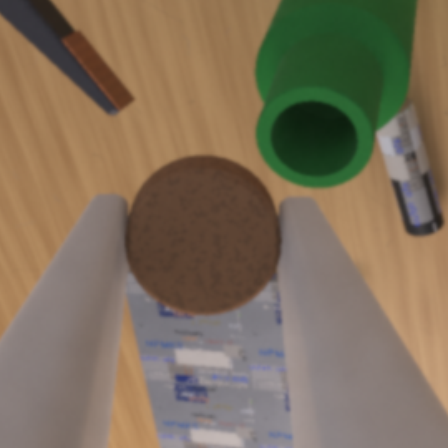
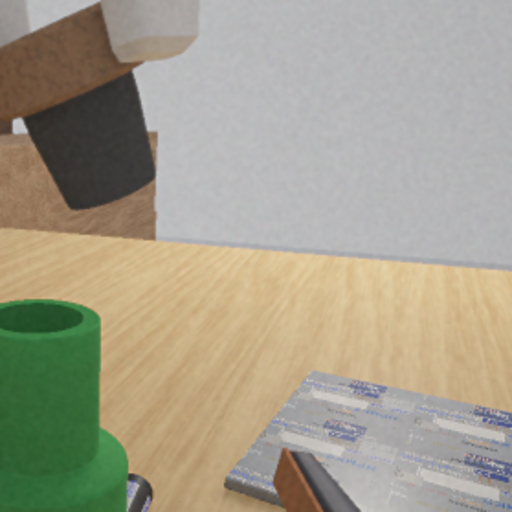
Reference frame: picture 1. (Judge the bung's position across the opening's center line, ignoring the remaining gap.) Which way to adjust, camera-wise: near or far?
Near.
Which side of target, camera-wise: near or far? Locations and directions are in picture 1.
Far.
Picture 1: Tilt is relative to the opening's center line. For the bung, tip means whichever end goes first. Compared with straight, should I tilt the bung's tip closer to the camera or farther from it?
Closer to the camera.
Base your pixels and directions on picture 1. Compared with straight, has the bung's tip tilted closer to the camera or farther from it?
Farther from the camera.
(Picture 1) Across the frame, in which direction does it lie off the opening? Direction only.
left
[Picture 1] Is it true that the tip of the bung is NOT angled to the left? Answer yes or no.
no
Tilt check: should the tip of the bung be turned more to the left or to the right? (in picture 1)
right
